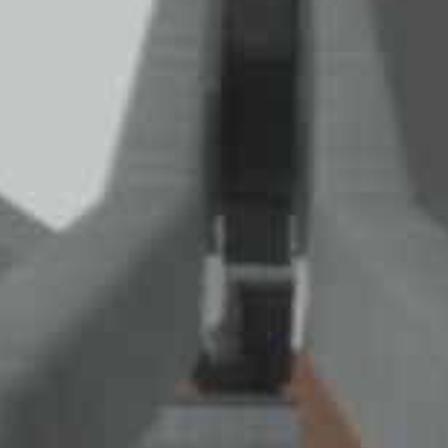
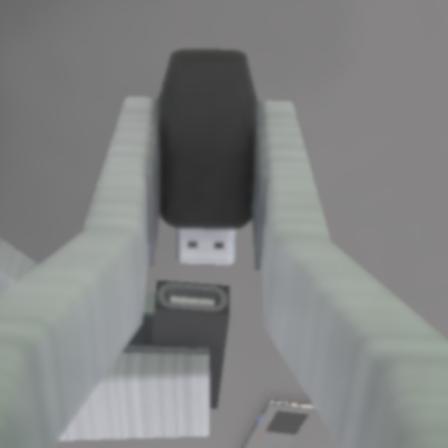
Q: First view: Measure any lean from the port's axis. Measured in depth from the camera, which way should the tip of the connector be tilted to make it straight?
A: Toward the camera

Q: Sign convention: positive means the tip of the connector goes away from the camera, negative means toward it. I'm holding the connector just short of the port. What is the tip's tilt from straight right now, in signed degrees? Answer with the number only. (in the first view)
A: 4

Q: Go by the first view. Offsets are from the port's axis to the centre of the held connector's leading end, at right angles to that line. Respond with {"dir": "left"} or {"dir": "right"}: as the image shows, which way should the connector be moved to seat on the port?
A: {"dir": "right"}

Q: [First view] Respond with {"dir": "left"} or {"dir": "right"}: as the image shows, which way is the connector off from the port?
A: {"dir": "left"}

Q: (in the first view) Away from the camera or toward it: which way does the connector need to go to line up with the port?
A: toward

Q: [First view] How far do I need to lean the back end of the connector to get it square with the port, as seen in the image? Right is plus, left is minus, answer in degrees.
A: -11°

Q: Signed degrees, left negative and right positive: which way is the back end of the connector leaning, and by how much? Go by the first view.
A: +11°

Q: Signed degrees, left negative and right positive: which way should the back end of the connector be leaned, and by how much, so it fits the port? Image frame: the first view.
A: -11°
